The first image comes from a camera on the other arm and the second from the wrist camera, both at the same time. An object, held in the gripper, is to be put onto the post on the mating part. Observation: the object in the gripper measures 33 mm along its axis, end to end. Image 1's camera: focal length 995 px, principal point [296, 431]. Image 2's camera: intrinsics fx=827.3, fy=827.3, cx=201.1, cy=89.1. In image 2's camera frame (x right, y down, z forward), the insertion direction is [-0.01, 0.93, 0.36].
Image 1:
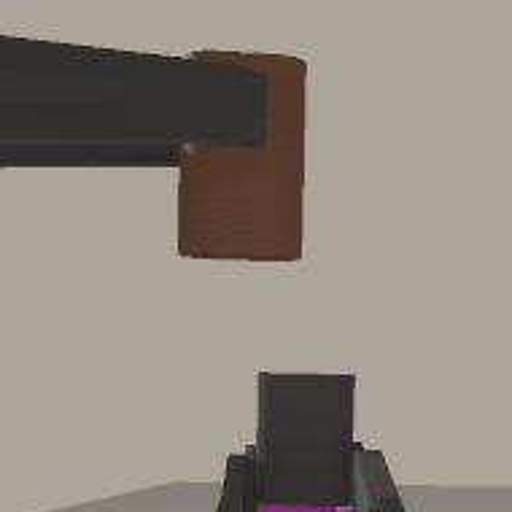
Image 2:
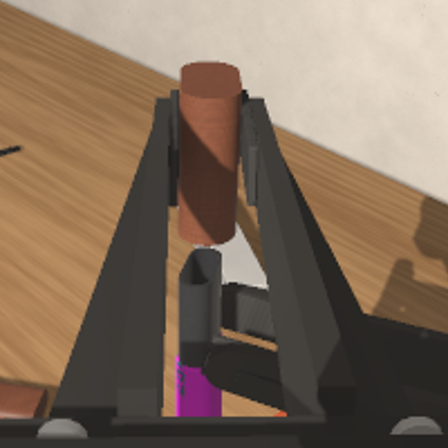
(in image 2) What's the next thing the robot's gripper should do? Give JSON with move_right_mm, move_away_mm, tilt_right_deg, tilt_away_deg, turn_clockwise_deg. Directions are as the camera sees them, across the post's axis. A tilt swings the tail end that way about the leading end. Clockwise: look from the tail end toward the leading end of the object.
{"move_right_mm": -1.2, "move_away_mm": 12.5, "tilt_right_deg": -1, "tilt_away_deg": 0, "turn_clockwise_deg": 15}
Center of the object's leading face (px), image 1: [240, 257]
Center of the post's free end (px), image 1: [306, 373]
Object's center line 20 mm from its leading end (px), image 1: [242, 141]
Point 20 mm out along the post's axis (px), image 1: [309, 261]
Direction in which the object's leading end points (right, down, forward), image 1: [-0.02, 1.00, 0.08]
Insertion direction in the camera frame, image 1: [-0.03, 1.00, 0.06]
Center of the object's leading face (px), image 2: [206, 220]
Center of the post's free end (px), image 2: [200, 266]
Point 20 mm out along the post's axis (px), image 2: [201, 193]
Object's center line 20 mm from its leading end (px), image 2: [208, 137]
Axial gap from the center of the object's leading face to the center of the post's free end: 20.2 mm
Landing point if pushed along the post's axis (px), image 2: [205, 296]
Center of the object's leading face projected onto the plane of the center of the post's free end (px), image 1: [237, 371]

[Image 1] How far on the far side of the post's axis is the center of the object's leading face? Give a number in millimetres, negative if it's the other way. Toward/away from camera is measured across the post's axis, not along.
-2.0

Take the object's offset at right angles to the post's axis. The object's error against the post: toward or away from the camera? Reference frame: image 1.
Toward
